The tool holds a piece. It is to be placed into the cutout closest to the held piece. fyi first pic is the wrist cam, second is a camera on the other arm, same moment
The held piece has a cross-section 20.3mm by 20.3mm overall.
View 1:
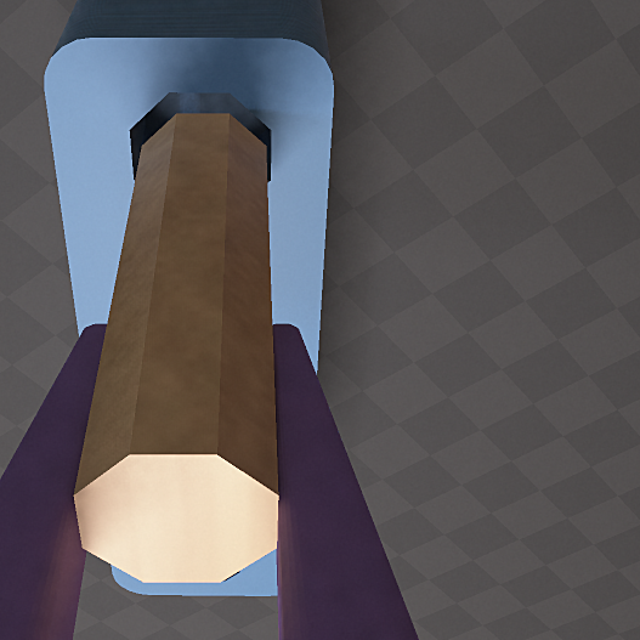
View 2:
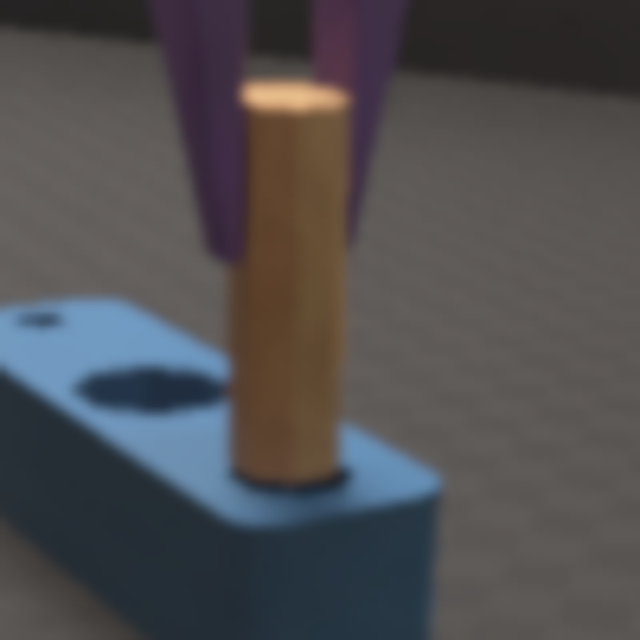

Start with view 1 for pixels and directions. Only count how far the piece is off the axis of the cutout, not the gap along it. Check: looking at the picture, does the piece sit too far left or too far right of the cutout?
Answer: Too far right
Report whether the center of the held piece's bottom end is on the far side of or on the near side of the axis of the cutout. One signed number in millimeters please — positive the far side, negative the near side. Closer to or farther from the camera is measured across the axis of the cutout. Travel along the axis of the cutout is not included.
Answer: 0.9
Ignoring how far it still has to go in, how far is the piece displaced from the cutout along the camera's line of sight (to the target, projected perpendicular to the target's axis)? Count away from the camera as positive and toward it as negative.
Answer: +0.9 mm
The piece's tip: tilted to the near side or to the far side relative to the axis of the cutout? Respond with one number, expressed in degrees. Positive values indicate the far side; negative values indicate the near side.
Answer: 0
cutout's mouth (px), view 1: (201, 155)
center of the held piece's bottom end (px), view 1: (204, 167)
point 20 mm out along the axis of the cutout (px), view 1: (194, 224)
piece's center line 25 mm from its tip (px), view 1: (197, 259)
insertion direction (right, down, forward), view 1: [0.01, -0.56, 0.83]
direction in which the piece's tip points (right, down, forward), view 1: [0.00, -0.56, 0.83]
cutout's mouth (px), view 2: (291, 473)
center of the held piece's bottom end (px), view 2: (285, 461)
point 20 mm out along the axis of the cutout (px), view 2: (292, 375)
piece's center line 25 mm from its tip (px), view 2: (286, 336)
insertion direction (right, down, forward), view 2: [-0.08, 0.91, 0.41]
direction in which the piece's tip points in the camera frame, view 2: [-0.07, 0.91, 0.42]
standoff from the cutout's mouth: 2.4 mm
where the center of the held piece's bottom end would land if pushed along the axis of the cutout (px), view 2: (285, 472)
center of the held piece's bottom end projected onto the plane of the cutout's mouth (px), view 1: (205, 160)
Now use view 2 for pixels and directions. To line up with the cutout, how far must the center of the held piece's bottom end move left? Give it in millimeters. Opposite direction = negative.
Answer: -1.1
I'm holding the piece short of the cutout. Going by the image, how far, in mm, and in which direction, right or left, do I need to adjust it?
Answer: 1.1 mm, right
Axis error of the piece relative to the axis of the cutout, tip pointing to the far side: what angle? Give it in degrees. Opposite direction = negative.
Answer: 0
